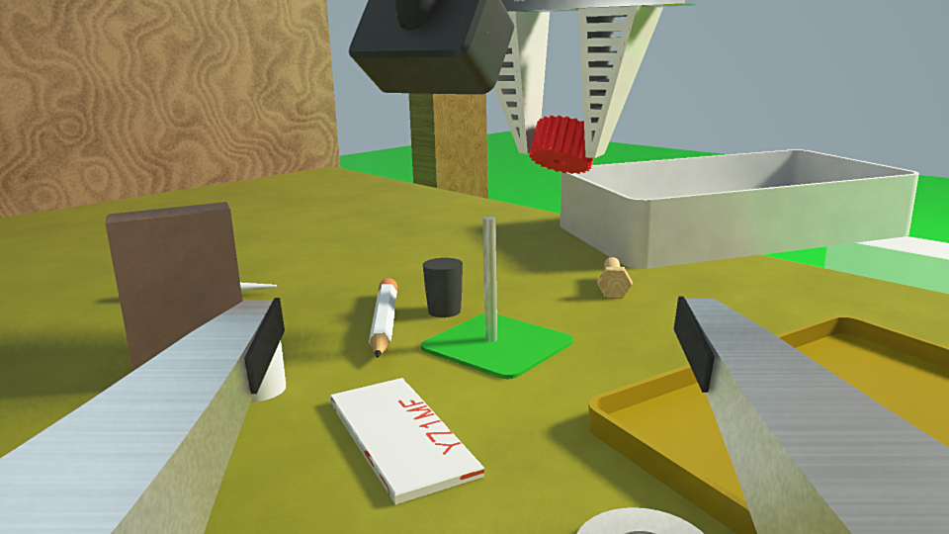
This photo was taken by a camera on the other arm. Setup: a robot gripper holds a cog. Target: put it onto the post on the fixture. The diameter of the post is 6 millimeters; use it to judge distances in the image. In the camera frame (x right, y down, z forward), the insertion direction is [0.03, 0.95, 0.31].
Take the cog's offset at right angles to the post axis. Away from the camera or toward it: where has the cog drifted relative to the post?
Away from it
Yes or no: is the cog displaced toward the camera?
No
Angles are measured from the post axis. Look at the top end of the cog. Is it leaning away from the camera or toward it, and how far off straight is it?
Away from the camera, 29 degrees
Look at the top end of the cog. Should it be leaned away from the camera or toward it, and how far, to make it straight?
Toward the camera, 29 degrees
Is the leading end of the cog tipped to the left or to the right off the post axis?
Left
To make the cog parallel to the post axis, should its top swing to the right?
No
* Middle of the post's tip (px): (489, 217)
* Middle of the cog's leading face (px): (559, 162)
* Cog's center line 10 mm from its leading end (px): (564, 143)
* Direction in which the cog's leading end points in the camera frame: [-0.24, 0.96, -0.17]
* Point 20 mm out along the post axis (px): (488, 175)
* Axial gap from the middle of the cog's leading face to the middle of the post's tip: 22 mm
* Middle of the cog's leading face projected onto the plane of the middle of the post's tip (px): (559, 206)
